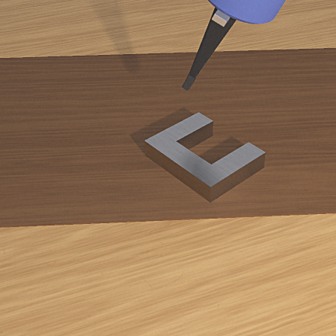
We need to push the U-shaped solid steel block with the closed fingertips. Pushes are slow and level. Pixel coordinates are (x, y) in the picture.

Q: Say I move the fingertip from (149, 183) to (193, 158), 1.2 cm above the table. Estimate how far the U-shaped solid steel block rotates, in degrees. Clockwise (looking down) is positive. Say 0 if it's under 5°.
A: 0
